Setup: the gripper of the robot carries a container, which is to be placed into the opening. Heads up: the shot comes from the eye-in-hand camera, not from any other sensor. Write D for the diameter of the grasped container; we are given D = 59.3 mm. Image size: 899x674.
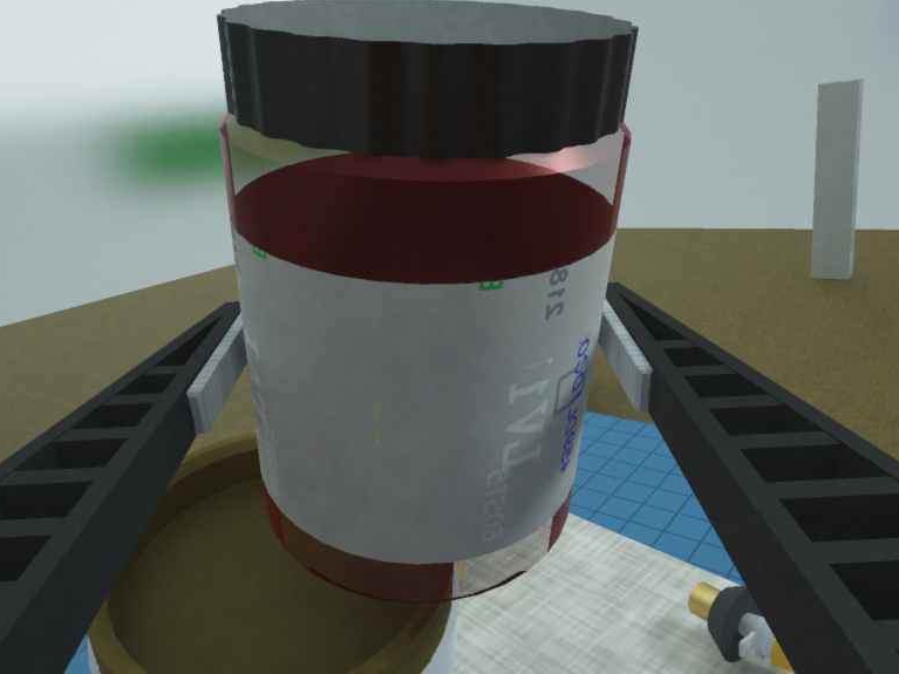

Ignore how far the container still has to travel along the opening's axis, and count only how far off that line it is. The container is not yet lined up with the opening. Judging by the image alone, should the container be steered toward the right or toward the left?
Toward the left
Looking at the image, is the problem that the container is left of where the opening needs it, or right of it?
It's right of it.
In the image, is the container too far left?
No
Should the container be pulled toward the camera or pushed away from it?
pulled
